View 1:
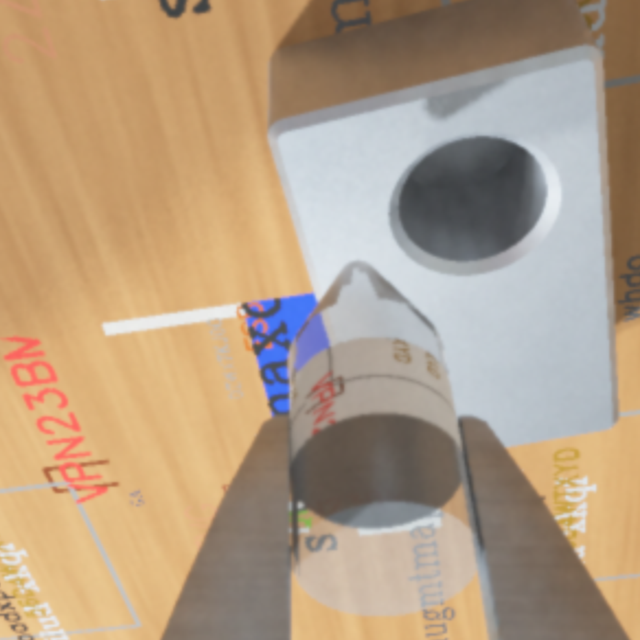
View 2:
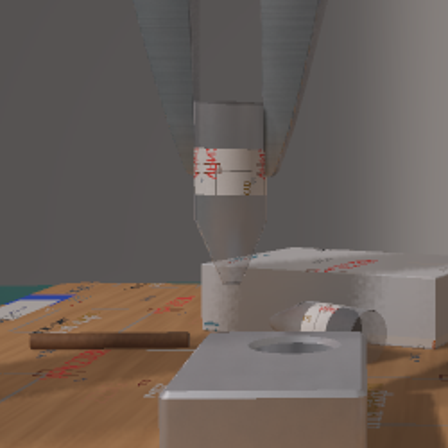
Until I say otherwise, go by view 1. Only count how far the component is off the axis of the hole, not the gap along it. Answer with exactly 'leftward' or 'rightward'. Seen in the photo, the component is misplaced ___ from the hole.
leftward
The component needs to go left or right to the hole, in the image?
Right
